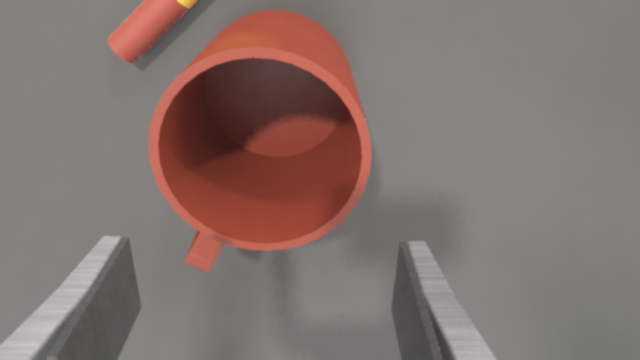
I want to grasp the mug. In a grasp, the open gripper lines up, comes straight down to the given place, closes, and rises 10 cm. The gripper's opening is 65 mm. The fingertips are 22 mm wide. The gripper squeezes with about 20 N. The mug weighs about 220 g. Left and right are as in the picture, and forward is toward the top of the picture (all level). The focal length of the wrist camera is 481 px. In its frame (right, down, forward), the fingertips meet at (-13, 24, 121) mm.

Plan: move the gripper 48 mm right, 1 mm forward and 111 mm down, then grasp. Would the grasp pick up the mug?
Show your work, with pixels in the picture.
Open fingertips: (321, 118) and (463, 121)
Their height above the table: 42 mm
Way in: clear.
The fingers overlap it by 47 mm from their tips.
Width at the pads: 4 mm
Once gripped, the pads press on it about 5° from head-on.
Weight: about 220 g
Center of mass: (265, 124), 41 mm horizontally from the middle of where it's gripped
The pads can hold that.
Answer: Yes.

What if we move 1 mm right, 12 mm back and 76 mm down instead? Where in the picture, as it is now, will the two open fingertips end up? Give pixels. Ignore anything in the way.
(205, 178) and (367, 181)

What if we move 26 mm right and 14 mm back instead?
(246, 314) and (490, 316)
